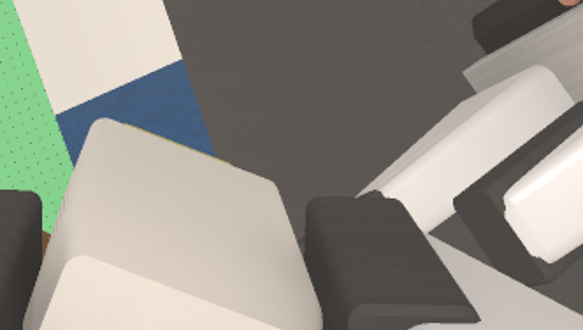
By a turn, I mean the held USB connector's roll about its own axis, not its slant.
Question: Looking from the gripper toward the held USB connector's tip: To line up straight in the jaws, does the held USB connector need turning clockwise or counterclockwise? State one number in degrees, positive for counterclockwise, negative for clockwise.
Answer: 21
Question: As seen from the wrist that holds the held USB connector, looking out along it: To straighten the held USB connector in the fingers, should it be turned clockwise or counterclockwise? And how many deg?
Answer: 21 degrees counterclockwise
